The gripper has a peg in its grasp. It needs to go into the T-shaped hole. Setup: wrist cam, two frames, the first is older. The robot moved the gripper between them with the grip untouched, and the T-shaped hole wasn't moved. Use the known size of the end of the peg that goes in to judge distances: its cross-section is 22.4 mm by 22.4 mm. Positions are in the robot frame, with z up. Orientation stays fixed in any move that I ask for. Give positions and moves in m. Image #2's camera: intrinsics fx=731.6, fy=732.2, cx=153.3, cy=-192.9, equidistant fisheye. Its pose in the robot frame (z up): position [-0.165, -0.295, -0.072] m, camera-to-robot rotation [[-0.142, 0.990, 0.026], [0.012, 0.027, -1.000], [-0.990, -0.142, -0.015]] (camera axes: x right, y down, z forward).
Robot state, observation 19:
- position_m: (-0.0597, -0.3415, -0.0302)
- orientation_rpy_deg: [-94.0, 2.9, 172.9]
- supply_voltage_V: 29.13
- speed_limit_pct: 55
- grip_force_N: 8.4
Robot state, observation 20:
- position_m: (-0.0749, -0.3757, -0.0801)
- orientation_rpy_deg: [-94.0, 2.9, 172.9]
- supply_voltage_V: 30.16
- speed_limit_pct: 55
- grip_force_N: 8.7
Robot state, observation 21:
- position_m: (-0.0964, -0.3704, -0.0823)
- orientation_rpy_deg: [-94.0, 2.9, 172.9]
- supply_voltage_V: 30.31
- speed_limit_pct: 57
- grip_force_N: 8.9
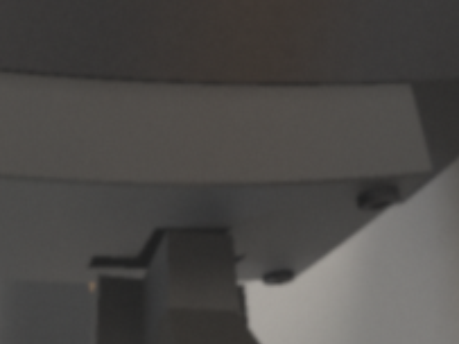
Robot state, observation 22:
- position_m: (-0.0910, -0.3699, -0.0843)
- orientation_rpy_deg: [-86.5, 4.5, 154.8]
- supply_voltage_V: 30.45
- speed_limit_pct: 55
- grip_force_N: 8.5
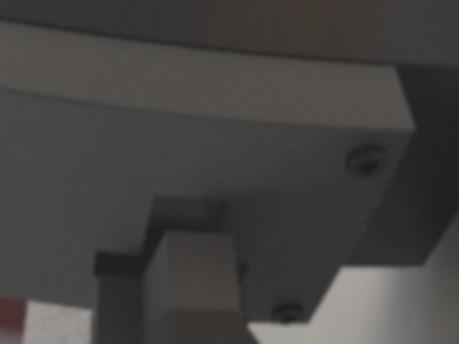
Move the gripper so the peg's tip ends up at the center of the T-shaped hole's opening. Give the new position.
(-0.0923, -0.3741, -0.0839)
